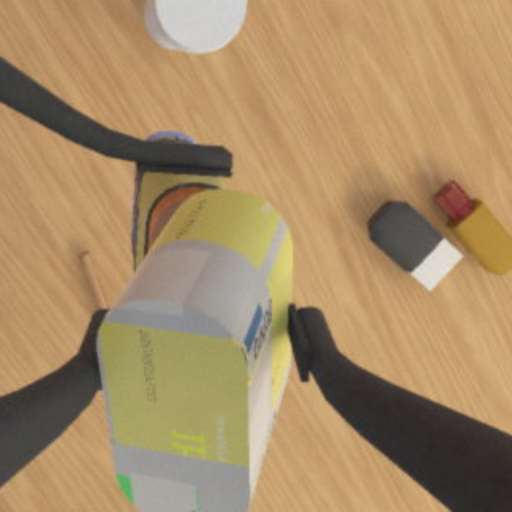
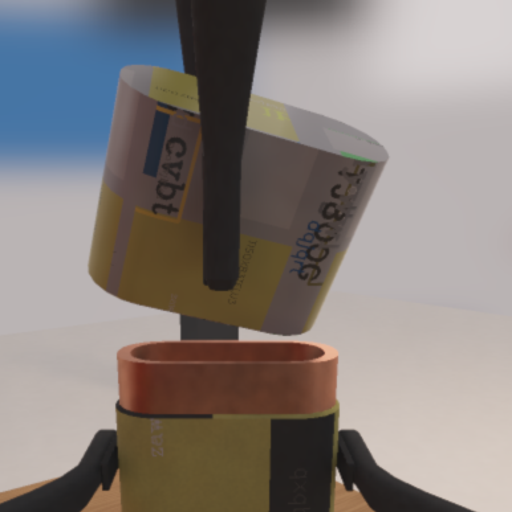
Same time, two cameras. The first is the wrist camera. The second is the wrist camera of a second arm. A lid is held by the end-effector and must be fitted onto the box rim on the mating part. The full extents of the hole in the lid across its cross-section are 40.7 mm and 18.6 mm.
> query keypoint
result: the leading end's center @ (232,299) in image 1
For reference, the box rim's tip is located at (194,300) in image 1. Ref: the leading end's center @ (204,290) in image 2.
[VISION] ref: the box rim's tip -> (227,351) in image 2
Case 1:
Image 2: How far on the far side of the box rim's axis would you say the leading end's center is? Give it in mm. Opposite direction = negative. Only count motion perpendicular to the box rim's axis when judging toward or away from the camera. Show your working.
Image 2: leading end at (204,290), box rim at (227,351)
Image 1: leading end at (232,299), box rim at (194,300)
Let g be the gap along the axis, d the offset away from image 2's camera, and s the offset to the right in image 2
s ≈ -4.1 mm
In image 2 it looks 11.3 mm out along the axis: 0.97 g + 0.23 d = 11.3
In image 1 it looks 6.4 mm across the axis (right is positive): 0.95 d - 0.32 s = 6.4
Solving: g = 10.4 mm, d = 5.4 mm
=> 5.4

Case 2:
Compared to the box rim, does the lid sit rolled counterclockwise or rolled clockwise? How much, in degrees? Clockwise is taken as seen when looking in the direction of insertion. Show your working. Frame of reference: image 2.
Across its leading end, its midline runs from (88,263) to (312,314)
Matched to the box rim, that would run from (90,257) to (313,321)
So it's rolled about 6° counterclockwise
=> counterclockwise, 6 deg

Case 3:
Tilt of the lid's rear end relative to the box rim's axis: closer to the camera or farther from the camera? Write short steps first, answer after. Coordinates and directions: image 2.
If it were straight, the lid would be seen about 82° from end-on
It's seen about 61° from end-on
Its rear end leans 82 - 61 = 21° closer to the camera, so its leading end points farther from the camera
=> closer

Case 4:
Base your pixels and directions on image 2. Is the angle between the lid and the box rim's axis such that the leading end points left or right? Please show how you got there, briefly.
Leading end at (204,290)
30 mm back along its center line: (255,126)
If it were straight, that would be at (202,113)
The difference has a component of 50.8 px right
At about 6.14 px/mm, that's 50.8 / 6.14 = 8.3 mm
Its rear end leans asin(8.3 / 30) = 16° that way, so its leading end points left
=> left

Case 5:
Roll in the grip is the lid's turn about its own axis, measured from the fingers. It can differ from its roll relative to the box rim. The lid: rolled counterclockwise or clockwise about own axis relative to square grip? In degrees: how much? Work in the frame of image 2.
counterclockwise, 2 deg
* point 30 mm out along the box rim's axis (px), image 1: (214,368)
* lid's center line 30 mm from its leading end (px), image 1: (180,417)
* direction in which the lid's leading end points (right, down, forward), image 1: [0.27, -0.51, 0.82]
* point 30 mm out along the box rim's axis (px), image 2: (227,176)
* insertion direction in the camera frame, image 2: [0.00, 0.95, 0.30]
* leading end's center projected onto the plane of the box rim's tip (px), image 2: (205,344)
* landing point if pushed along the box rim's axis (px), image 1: (224,281)

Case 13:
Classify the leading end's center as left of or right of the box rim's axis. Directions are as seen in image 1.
right

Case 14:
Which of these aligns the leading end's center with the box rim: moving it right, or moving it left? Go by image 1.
left
